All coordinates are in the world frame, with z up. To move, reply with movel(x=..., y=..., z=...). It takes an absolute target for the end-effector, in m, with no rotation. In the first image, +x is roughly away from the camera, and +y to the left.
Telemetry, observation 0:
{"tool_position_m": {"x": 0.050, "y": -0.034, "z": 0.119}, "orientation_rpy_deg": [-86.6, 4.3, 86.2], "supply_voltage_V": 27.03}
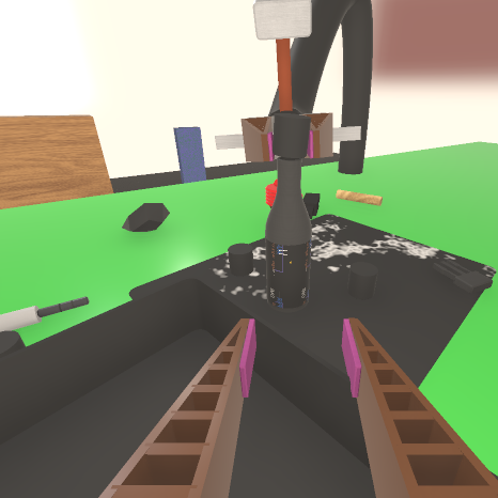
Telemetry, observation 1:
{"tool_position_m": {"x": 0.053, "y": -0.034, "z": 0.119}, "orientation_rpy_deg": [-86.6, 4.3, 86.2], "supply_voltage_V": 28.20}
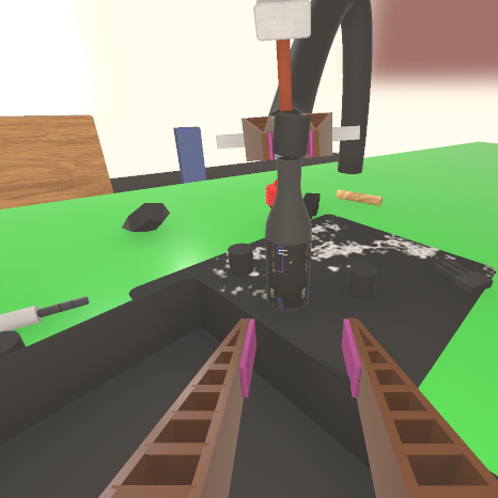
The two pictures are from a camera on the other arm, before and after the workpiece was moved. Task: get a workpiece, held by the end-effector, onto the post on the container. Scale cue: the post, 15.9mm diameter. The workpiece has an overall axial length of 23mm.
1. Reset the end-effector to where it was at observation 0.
movel(x=0.050, y=-0.034, z=0.119)
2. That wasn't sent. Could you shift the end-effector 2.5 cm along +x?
movel(x=0.078, y=-0.034, z=0.119)
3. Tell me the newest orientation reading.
[-86.6, 4.3, 86.2]
